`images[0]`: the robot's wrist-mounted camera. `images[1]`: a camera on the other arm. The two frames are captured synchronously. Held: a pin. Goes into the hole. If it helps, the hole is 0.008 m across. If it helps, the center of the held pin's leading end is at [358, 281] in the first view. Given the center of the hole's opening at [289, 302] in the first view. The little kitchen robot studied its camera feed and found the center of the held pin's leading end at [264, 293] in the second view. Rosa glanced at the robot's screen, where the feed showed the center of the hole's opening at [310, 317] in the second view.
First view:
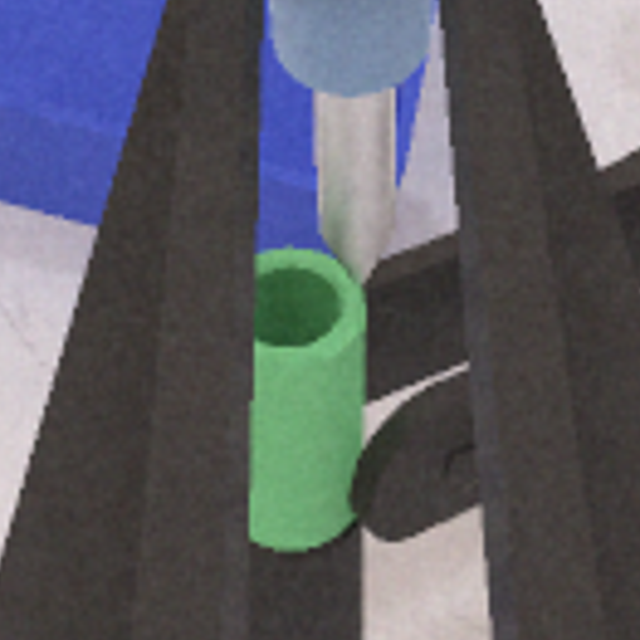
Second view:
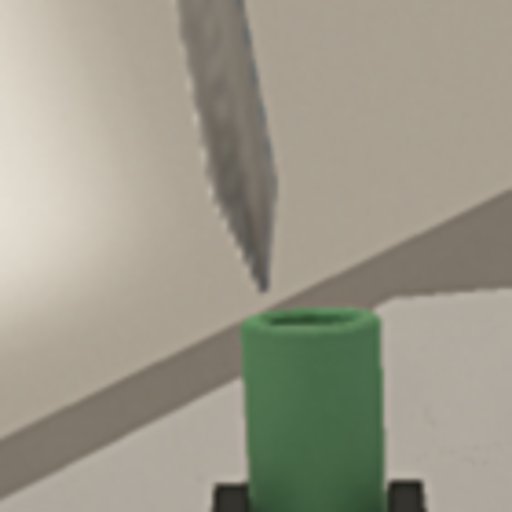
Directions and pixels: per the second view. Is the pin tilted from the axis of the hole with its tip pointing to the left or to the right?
Right
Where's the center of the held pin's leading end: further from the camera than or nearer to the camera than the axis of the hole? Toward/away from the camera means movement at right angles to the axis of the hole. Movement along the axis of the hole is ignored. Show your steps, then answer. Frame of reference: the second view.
The second view: tip at [264, 293], hole at [310, 317]
The first view: tip at [358, 281], hole at [289, 302]
Let g be the gap along the axis, d the offset away from the second view's camera, and s the offset to the right in the second view
s ≈ -3.7 mm
In the second view it looks 2.1 mm out along the axis: 0.99 g + 0.16 d = 2.1
In the first view it looks 5.4 mm across the axis (right is positive): -0.79 d - 0.61 s = 5.4
Solving: g = 2.8 mm, d = -4.0 mm
So: Nearer
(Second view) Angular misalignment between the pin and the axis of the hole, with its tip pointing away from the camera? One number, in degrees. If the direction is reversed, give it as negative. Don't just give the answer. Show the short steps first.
If it were straight, the pin would be seen about 82° from end-on
It's seen about 90° from end-on
Its back end leans 90 - 82 = 8° further from the camera, so its tip points nearer to the camera
So: -8
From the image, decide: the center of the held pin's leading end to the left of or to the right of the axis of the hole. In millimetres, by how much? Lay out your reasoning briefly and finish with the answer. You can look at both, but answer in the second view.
Tip at [264, 293], hole at [310, 317]
Gap along the axis ≈ 2.8 mm
Pushed straight in, it lands at [265, 327]
Its miss has a component of 45.3 px to the left
Scale that way ≈ 12.08 px/mm
Offset = 45.3 / 12.08 = 3.7 mm
So: 3.7 mm left
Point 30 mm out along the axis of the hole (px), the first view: [282, 18]
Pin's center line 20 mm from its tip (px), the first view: [355, 140]
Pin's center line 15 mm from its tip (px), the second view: [229, 110]
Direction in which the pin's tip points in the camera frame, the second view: [0.18, 0.98, 0.07]
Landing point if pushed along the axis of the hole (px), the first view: [358, 305]
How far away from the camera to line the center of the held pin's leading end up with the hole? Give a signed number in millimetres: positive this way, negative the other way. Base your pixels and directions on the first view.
0.4
